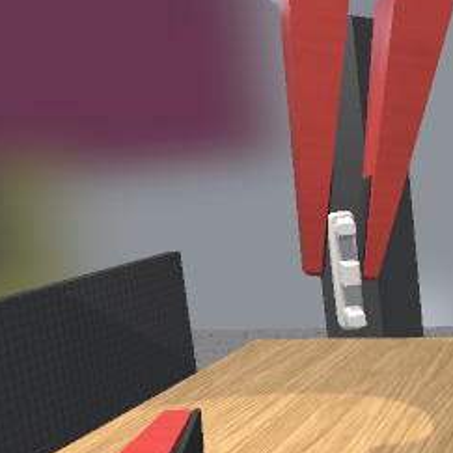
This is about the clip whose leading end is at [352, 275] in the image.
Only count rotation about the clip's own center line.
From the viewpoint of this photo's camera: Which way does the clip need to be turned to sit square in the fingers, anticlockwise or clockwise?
Clockwise
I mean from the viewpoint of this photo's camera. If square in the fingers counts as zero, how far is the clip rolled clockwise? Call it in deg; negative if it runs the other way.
-12
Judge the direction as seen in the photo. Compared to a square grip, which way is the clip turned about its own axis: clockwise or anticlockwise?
Anticlockwise
